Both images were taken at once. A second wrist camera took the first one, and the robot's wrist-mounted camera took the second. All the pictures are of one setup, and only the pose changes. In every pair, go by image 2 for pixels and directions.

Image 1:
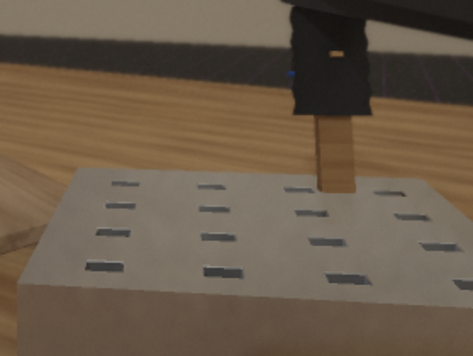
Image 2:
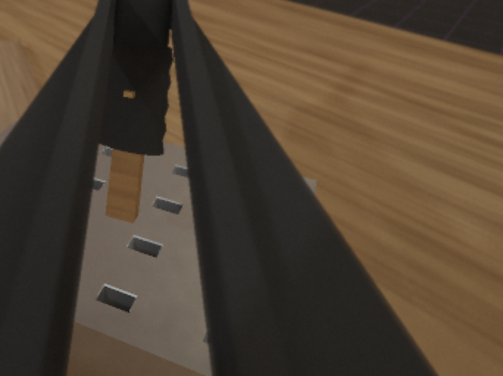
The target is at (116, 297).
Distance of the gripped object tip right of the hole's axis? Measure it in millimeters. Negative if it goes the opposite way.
+0.6
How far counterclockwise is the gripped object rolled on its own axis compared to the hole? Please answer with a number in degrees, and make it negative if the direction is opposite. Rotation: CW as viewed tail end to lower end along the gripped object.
+4
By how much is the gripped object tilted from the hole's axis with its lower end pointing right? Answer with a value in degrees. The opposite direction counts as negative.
-5
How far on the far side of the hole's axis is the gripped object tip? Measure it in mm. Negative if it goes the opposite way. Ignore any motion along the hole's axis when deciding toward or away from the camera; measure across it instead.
+3.6

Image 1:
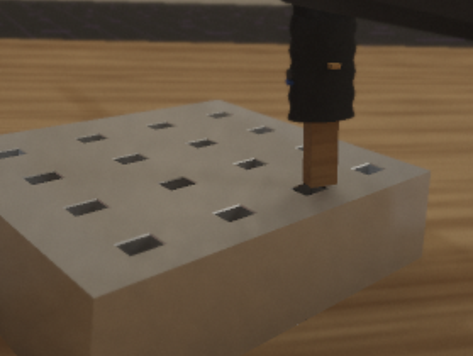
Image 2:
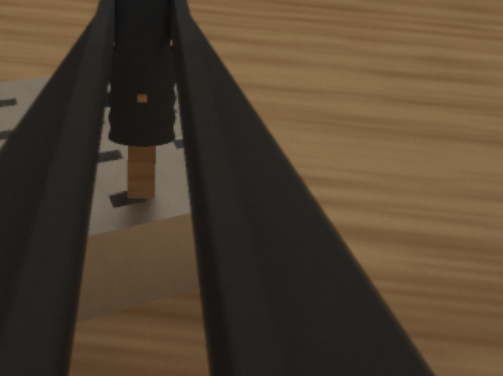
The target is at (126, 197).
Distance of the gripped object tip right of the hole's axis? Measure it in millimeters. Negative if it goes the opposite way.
+2.8
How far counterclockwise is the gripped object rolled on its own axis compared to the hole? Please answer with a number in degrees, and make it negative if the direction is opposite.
-21
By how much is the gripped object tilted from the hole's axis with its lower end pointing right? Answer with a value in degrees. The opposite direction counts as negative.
+4
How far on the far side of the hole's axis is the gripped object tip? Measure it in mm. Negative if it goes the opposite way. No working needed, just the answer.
+1.0

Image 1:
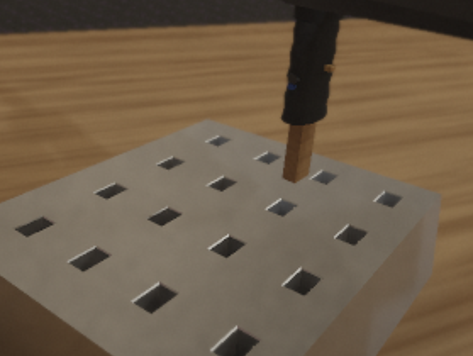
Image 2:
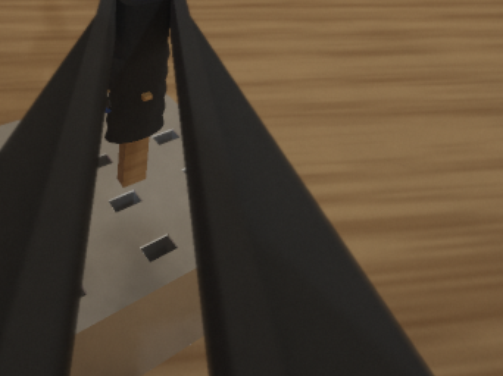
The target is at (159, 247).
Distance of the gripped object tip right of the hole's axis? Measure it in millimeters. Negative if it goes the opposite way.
-6.3
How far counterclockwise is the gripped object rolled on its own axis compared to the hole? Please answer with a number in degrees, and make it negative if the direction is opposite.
-2
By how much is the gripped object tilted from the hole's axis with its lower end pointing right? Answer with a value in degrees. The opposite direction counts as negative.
-1
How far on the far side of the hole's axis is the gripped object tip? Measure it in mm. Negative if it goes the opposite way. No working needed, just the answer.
+9.2

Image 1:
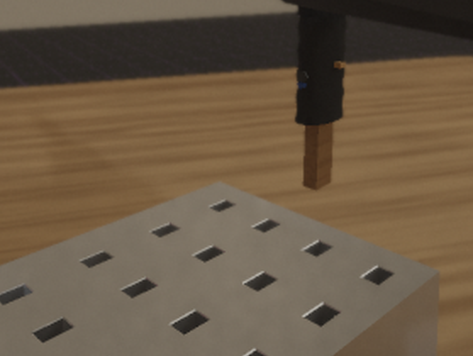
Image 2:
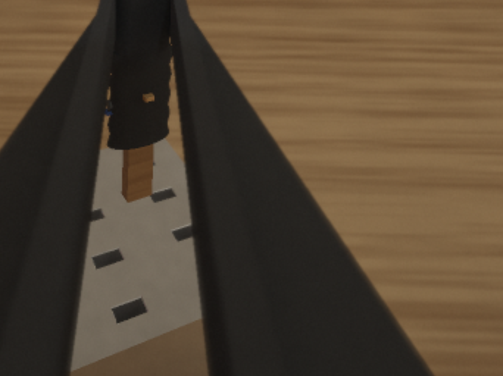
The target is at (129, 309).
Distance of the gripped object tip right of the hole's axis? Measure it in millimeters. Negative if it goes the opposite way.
+1.2
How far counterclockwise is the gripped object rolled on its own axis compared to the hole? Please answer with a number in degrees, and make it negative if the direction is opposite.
+5
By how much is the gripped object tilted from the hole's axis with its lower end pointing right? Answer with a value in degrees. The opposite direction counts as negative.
-1
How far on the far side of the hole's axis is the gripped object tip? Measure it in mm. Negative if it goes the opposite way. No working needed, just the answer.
+3.9
